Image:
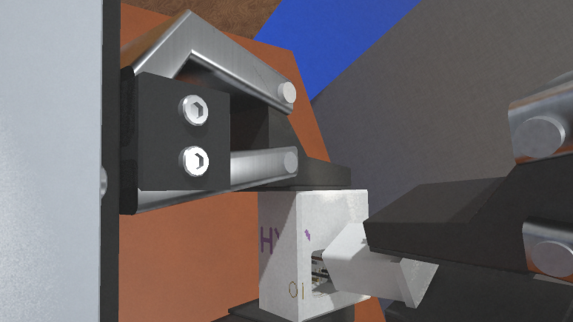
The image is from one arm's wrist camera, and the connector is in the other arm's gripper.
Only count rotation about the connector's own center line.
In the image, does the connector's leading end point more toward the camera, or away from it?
away
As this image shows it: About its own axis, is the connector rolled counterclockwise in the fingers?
yes
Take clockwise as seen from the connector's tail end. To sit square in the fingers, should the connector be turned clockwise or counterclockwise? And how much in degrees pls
9° clockwise
